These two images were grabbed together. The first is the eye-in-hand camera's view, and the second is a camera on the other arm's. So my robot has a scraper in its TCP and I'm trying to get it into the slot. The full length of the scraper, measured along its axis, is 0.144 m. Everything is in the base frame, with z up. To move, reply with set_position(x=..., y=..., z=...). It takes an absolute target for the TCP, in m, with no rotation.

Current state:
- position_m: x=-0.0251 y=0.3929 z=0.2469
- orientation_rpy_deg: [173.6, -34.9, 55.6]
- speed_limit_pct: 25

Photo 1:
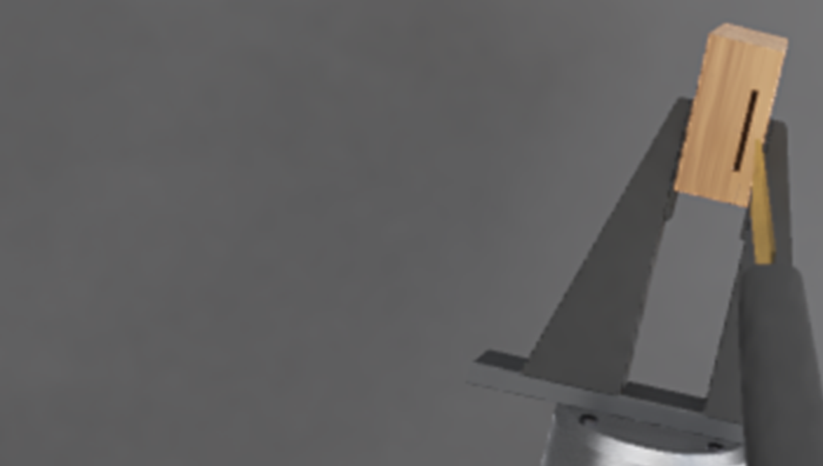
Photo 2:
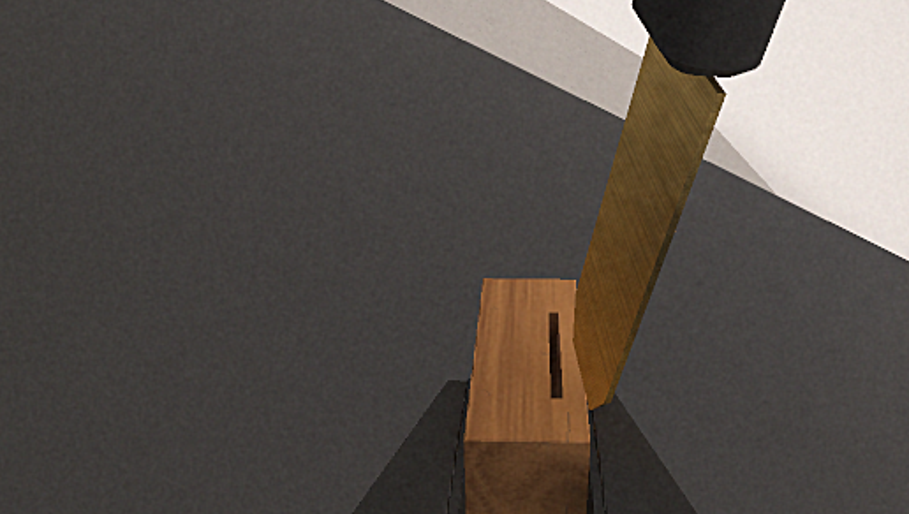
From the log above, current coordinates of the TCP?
x=-0.0251 y=0.3929 z=0.2469
